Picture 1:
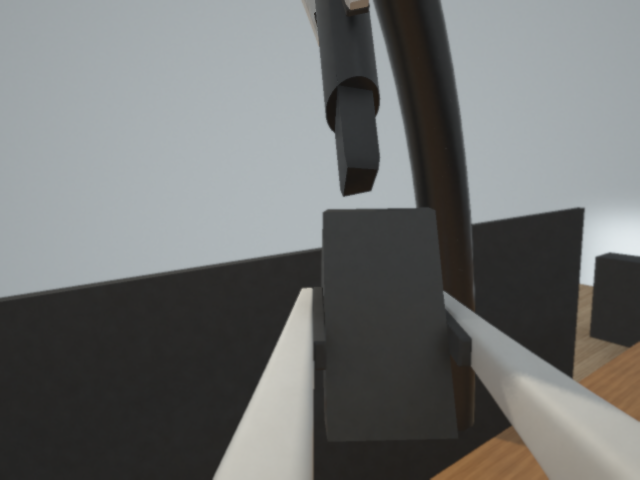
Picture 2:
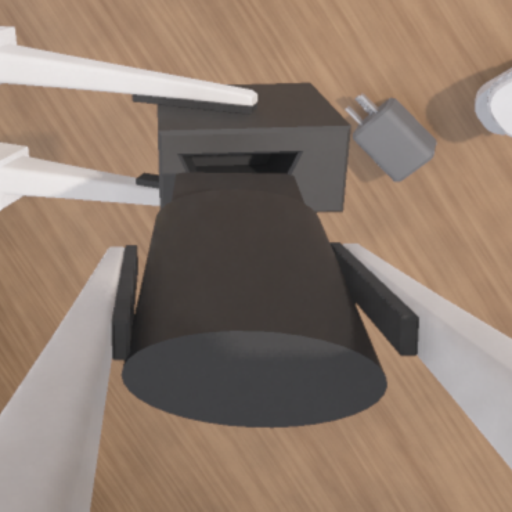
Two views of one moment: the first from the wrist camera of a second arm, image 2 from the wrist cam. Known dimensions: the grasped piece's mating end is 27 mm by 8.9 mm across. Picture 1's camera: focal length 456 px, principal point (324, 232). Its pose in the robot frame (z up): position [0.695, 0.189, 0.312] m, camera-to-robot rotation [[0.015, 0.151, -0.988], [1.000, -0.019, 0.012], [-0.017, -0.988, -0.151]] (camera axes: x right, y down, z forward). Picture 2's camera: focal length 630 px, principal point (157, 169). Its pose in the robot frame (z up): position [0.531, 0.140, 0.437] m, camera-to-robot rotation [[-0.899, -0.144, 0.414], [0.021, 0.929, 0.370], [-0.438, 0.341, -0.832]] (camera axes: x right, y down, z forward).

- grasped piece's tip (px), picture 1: (359, 182)
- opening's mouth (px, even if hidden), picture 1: (368, 235)
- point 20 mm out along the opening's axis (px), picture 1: (365, 165)
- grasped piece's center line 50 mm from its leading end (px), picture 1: (342, 15)
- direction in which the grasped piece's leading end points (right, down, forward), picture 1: [0.08, 0.97, -0.22]
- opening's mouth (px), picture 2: (239, 174)
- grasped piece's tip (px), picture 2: (233, 188)
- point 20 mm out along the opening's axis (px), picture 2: (250, 207)
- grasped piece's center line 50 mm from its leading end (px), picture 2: (243, 294)
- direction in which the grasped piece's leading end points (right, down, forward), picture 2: [0.08, -0.31, 0.95]
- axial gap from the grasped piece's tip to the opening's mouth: 13.5 mm
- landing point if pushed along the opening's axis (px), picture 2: (227, 167)
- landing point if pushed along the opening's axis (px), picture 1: (362, 231)
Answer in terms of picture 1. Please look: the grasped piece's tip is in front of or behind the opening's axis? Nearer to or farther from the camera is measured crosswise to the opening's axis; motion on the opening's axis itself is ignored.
in front
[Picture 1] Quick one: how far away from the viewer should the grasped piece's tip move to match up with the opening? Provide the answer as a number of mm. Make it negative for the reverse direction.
3.4
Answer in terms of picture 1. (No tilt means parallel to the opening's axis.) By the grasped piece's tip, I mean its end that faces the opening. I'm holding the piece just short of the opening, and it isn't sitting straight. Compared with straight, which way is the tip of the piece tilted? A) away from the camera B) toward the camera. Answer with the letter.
A
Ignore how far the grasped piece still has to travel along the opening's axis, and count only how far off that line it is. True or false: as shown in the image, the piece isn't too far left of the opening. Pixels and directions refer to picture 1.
False
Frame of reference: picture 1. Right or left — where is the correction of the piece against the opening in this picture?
Right
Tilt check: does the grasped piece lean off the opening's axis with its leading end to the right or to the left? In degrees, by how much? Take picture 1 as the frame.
right, 3°
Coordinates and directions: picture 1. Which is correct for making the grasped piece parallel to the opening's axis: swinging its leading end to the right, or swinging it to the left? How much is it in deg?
left, 3°
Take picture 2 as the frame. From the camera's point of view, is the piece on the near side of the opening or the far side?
The near side.
